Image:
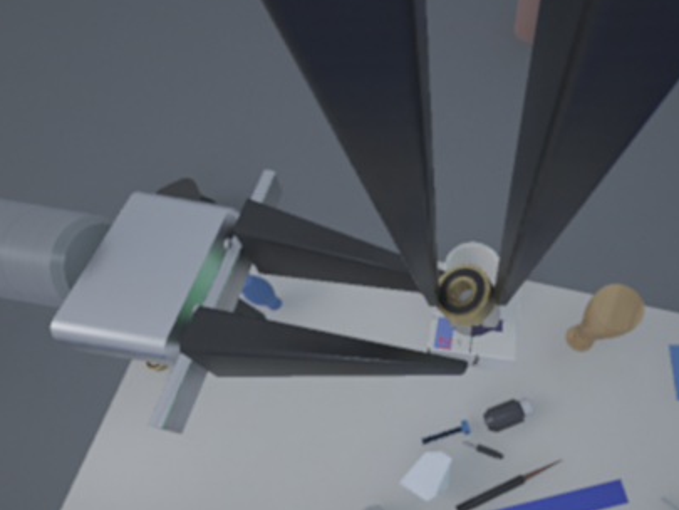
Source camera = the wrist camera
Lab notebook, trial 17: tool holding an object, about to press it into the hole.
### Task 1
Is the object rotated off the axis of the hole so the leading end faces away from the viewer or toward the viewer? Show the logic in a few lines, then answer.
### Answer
Leading end at (468, 299)
10 mm back along its center line: (460, 290)
If it were straight, that would be at (469, 287)
The difference has a component of 2.5 px toward the viewer
At about 2.21 px/mm, that's 2.5 / 2.21 = 1.1 mm
Its tail end leans asin(1.1 / 10) = 6° that way, so its leading end points away from the viewer
Answer: Away
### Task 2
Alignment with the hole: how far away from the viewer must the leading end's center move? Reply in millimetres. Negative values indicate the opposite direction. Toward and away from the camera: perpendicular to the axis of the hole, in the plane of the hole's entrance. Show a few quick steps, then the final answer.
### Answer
Leading end at (468, 299), hole at (472, 311)
Gap along the axis ≈ 11.0 mm
Pushed straight in, it lands at (467, 311)
Its miss has a component of 0.6 px toward the viewer
Scale that way ≈ 2.02 px/mm
Offset = 0.6 / 2.02 = 0.3 mm
Answer: 0.3
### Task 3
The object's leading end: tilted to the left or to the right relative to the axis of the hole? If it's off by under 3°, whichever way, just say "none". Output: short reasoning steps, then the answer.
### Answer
Leading end at (468, 299)
10 mm back along its center line: (460, 290)
If it were straight, that would be at (469, 287)
The difference has a component of 9.1 px to the left
At about 2.55 px/mm, that's 9.1 / 2.55 = 3.6 mm
Its tail end leans asin(3.6 / 10) = 21° that way, so its leading end points to the right
Answer: Right
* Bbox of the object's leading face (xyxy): [442, 273, 496, 326]
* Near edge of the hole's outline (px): (470, 336)
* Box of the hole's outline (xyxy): [445, 287, 500, 336]
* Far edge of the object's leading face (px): (470, 274)
